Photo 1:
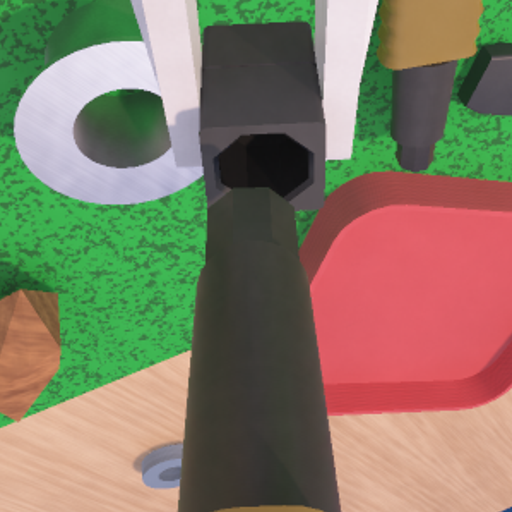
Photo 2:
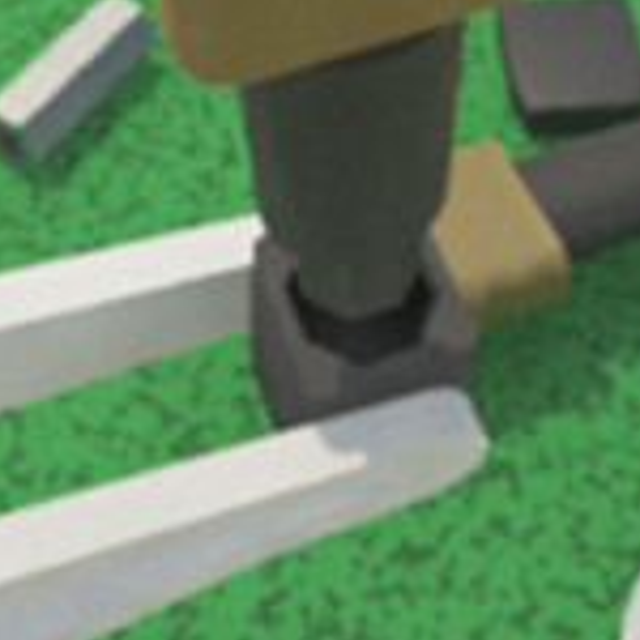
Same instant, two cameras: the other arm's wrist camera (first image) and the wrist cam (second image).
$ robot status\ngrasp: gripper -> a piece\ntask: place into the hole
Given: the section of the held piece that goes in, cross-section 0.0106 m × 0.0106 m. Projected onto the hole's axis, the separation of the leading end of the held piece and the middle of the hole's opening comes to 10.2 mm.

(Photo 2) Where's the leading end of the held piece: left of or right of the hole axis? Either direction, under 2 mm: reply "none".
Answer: none

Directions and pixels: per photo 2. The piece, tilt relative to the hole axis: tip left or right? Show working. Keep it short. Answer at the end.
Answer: Tip at (355, 259)
30 mm back along its center line: (349, 71)
If it were straight, that would be at (373, 62)
The difference has a component of 22.9 px left
At about 13.11 px/mm, that's 22.9 / 13.11 = 1.7 mm
Its rear end leans asin(1.7 / 30) = 3° that way, so its tip points right
Answer: Right

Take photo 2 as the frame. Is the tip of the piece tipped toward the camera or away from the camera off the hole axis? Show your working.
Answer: Tip at (355, 259)
30 mm back along its center line: (349, 71)
If it were straight, that would be at (373, 62)
The difference has a component of 11.1 px toward the camera
At about 11.13 px/mm, that's 11.1 / 11.13 = 1.0 mm
Its rear end leans asin(1.0 / 30) = 2° that way, so its tip points away from the camera
Answer: Away

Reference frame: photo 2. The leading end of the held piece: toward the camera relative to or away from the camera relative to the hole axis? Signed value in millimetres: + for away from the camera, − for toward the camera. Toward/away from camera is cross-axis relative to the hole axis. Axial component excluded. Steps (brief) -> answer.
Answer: Photo 2: tip at (355, 259), hole at (362, 289)
Photo 1: tip at (250, 218), hole at (264, 171)
Let g be the gap along the axis, d the offset away from photo 2's camera, and s the offset to the right in photo 2
s ≈ -0.9 mm
In photo 2 it looks 2.3 mm out along the axis: 0.47 g + 0.88 d = 2.3
In photo 1 it looks 5.7 mm out along the axis: 0.7 g + 0.33 d + 0.63 s = 5.7
Solving: g = 10.3 mm, d = -2.9 mm
Answer: -2.9

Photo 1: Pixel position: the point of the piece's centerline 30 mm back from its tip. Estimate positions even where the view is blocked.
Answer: (257, 448)

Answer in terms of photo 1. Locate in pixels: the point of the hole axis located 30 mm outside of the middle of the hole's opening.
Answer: (275, 371)

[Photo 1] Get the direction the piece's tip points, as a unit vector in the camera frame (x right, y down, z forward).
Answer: [-0.04, -0.59, 0.81]

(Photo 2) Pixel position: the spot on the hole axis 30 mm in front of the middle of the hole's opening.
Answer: (380, 107)

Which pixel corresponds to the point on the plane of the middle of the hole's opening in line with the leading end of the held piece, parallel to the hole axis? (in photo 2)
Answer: (350, 316)

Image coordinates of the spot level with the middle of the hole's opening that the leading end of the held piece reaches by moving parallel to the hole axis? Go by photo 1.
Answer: (248, 161)

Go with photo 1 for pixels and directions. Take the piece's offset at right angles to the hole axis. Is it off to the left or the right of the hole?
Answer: left
